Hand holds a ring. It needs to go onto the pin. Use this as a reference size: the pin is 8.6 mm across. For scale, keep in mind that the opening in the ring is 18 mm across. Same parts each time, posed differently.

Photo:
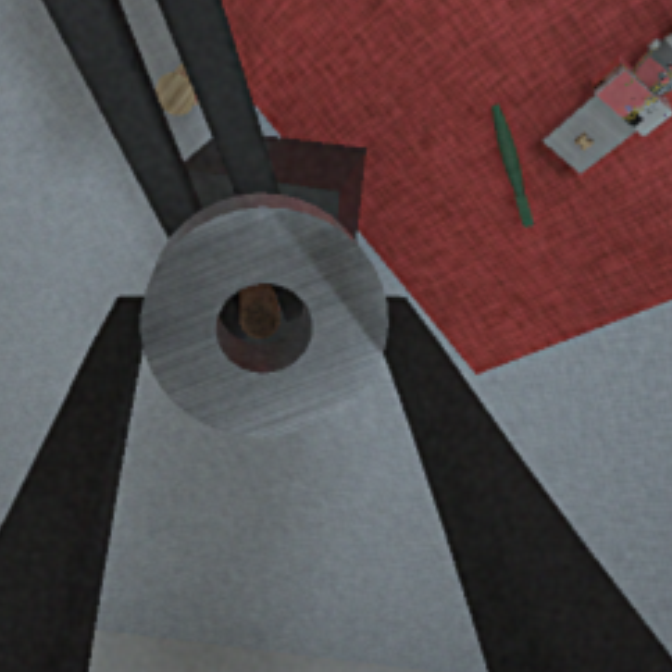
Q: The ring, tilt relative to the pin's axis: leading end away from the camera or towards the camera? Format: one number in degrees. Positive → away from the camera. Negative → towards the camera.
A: -0.4
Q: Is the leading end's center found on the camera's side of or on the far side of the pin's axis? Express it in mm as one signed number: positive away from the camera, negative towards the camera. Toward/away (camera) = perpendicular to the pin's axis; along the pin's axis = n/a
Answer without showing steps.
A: -4.4

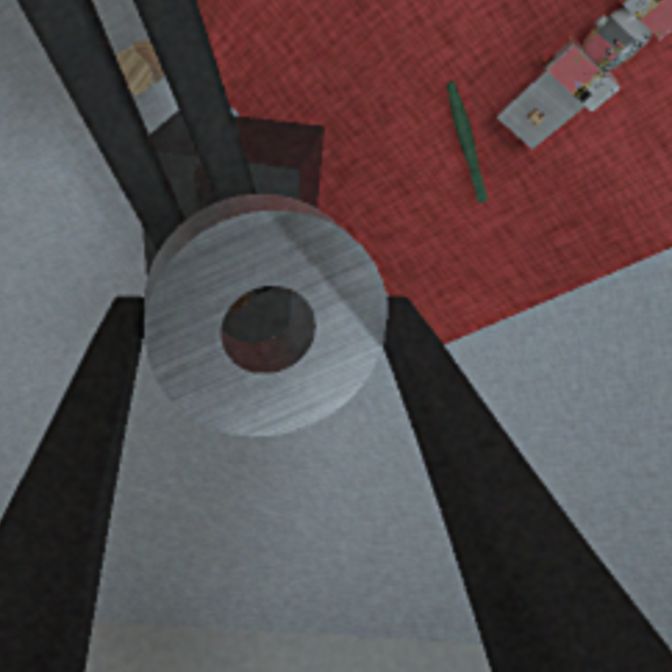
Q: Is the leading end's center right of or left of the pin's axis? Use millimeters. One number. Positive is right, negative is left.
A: 4.4
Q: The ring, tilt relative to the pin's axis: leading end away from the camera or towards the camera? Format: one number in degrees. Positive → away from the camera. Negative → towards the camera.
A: -2.0
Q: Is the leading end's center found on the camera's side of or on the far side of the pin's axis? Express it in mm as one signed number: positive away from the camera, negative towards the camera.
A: 2.7
